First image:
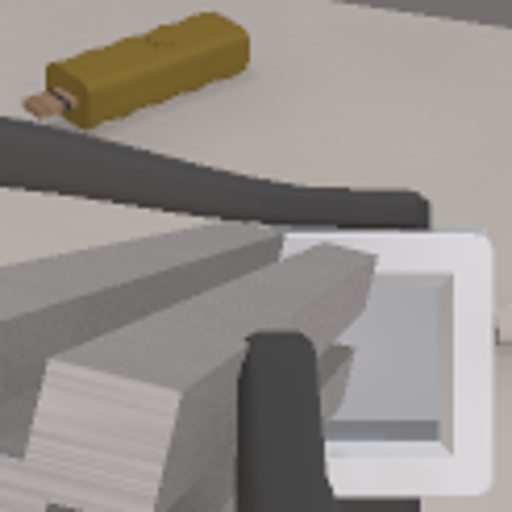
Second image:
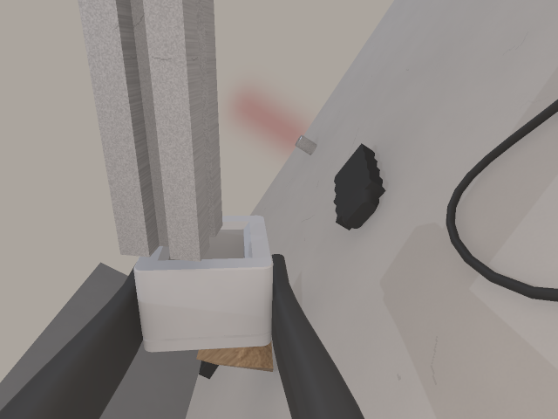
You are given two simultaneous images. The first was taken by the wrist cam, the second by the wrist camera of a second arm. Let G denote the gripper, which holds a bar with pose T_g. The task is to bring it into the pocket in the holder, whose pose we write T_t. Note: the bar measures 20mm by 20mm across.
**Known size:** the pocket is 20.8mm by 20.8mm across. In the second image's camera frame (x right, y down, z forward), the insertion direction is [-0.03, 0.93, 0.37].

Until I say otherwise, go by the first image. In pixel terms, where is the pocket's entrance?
(362, 365)
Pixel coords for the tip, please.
(287, 310)
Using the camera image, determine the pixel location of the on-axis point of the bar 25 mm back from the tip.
(260, 328)
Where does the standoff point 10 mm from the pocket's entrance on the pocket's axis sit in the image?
(358, 374)
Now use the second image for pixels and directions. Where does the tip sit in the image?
(175, 238)
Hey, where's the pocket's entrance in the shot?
(208, 238)
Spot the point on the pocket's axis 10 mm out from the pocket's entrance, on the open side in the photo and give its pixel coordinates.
(207, 207)
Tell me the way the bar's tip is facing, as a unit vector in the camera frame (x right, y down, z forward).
[-0.02, 0.92, 0.40]
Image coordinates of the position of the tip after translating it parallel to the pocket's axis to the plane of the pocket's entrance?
(177, 255)
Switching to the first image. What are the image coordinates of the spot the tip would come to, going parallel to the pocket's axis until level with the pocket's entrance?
(290, 307)
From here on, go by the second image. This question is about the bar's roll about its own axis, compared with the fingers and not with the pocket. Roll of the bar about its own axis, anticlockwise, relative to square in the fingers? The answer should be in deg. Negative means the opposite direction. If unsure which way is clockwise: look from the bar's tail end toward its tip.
-13
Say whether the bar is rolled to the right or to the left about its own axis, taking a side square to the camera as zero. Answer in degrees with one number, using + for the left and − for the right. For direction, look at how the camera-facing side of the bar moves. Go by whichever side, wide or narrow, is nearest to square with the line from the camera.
24
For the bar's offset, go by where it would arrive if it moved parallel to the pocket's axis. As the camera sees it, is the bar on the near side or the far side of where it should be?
the near side
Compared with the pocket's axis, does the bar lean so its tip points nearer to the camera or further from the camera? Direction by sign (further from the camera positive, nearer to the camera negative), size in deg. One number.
2
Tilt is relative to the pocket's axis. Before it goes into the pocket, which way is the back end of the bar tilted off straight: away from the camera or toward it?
The back end is tilted 2° toward the camera.
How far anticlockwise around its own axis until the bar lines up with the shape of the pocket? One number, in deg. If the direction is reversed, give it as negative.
13
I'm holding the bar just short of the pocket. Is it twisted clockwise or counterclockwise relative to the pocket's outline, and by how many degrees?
Clockwise, 13 degrees.
